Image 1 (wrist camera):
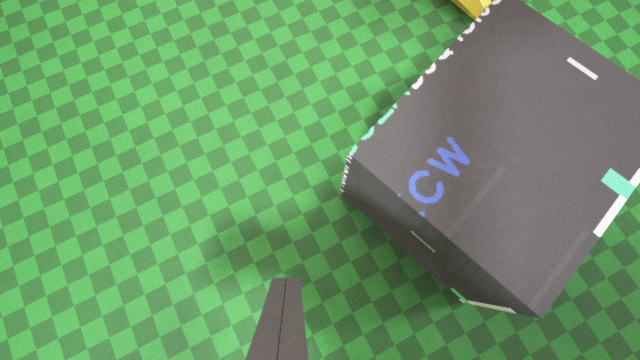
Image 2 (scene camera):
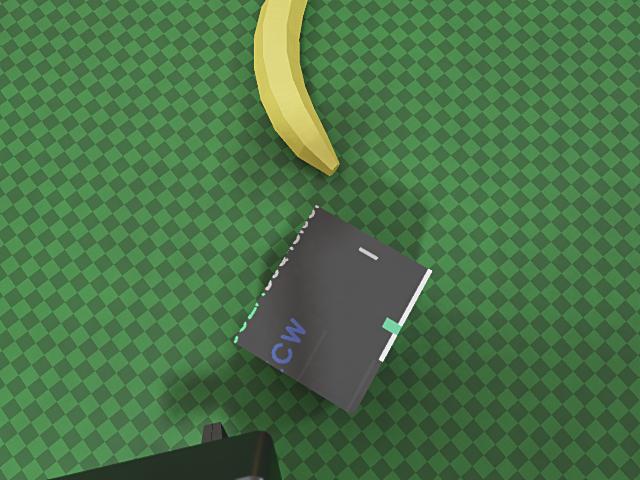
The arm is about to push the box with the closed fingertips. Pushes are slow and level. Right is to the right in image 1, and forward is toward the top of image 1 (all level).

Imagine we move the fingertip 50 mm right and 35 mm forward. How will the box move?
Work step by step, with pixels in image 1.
The push goes from (288, 296) to (444, 182).
In image 1, it goes mostly right.
The center of mass is at (481, 159). Projected to the push's height, it's at (500, 146).
The push's line passes through the center of mass.
Pushing right, through the center of mass, slides it with almost no turn.
Answer: It slides along with almost no turn.
